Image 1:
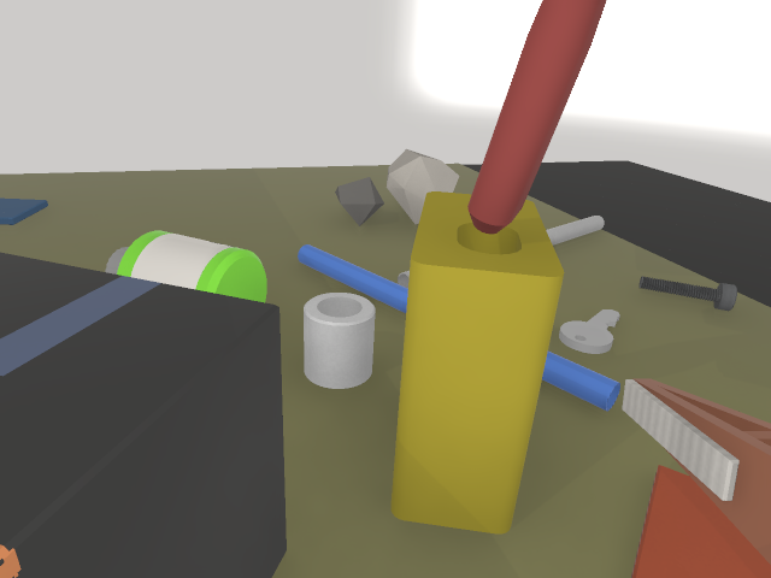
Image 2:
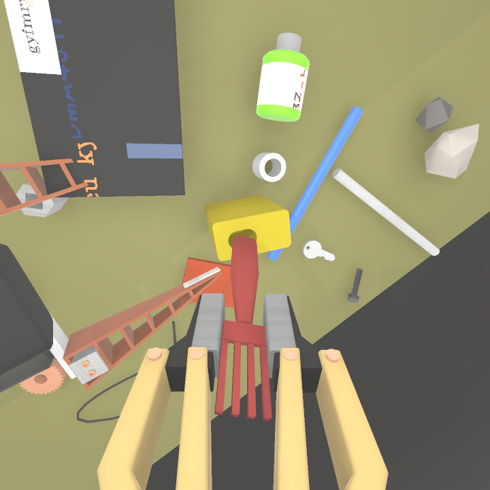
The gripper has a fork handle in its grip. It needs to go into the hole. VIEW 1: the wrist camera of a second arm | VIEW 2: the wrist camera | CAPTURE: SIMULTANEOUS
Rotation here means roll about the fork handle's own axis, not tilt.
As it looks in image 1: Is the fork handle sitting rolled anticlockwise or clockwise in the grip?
Clockwise

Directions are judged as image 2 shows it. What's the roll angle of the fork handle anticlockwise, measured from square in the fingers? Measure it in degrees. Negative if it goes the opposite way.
-12

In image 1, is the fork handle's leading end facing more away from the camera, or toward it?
Away

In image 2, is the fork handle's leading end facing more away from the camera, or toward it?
Away
